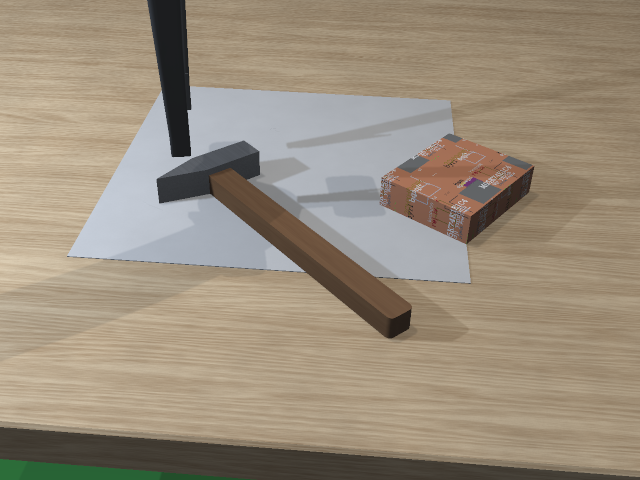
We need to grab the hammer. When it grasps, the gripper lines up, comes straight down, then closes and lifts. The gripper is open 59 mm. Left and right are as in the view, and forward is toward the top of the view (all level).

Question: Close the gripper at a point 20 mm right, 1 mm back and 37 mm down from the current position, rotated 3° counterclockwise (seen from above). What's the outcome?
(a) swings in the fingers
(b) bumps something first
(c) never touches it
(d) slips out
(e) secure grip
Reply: e
